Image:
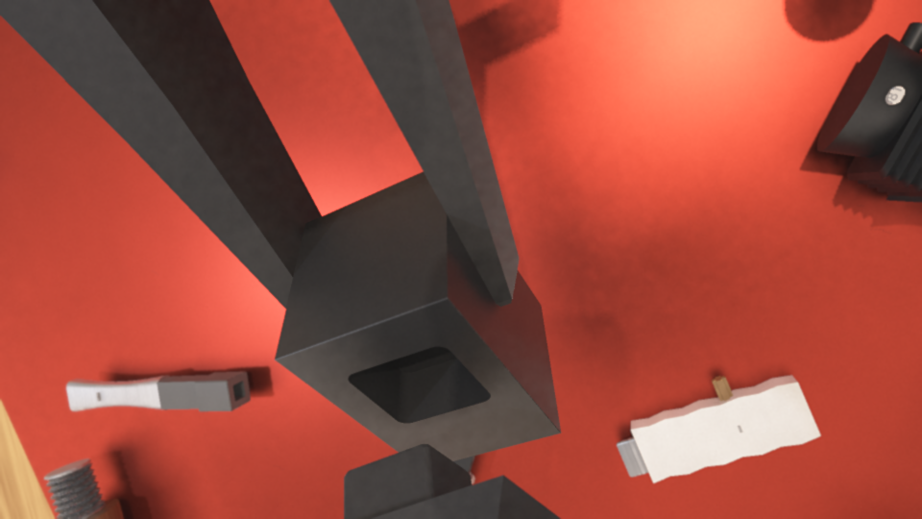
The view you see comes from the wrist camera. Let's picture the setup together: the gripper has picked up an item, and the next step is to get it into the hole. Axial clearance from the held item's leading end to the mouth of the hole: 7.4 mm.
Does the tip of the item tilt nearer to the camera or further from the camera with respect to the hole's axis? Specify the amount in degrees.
Nearer, 1°
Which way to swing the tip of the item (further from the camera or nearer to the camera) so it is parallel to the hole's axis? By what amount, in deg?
Further, 1°
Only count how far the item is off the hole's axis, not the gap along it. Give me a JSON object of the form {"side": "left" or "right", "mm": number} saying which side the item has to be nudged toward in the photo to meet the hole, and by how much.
{"side": "right", "mm": 1.4}
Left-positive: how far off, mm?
1.4 mm
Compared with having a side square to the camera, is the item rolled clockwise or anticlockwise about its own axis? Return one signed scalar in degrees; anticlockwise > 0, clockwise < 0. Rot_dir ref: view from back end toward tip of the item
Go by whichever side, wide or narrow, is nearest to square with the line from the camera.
+29
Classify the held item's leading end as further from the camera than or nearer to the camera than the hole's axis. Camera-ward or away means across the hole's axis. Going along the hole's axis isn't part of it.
Further
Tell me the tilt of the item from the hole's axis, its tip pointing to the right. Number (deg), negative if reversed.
-6
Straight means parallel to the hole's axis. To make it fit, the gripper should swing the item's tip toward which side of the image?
Right
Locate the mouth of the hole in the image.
[421, 388]
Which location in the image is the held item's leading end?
[409, 472]
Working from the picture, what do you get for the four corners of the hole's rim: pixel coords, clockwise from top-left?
[342, 376], [443, 343], [495, 398], [402, 425]
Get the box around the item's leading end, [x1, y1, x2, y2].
[344, 442, 469, 497]
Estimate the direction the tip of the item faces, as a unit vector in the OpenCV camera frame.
[-0.13, -0.73, 0.67]
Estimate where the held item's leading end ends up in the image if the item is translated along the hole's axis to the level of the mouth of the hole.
[410, 425]
